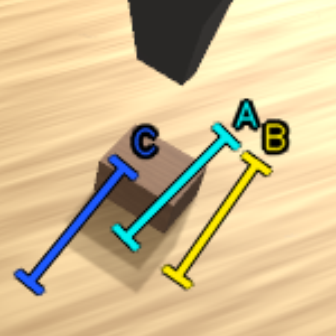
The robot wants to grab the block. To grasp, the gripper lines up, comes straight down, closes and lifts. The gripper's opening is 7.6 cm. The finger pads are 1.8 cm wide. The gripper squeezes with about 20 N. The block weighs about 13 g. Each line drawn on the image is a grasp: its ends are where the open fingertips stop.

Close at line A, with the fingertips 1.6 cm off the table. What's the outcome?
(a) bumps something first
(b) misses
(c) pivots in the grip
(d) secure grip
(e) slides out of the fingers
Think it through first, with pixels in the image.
Open fingertips: (125, 237) and (226, 136)
Way in: clear.
The fingers overlap it by 0.5 cm from their tips.
Width at the pads: 2.8 cm
Once gripped, the pads press on it head-on.
Weight: about 13 g
Center of mass: (149, 178), 1.3 cm horizontally from the middle of where it's gripped
The pads can hold that.
Answer: d
